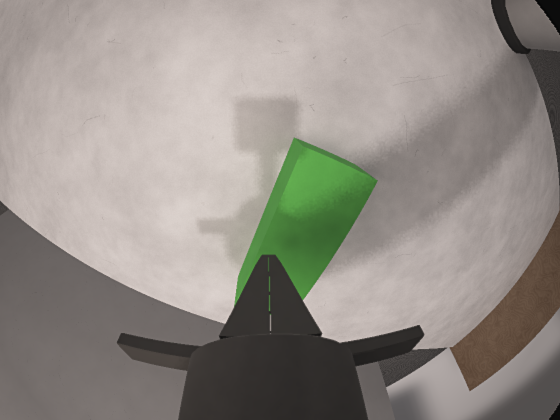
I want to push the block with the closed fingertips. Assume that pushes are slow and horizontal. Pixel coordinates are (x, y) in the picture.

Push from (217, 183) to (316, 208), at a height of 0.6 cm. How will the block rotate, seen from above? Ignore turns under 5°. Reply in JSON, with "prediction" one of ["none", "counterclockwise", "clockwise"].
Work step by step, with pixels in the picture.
In the picture, it goes mostly right.
The center of mass is at (292, 240). Projected to the push's height, it's at (291, 231).
The push's line passes above the center of mass.
Pushing right, above the center of mass, turns it clockwise.
Answer: {"prediction": "clockwise"}
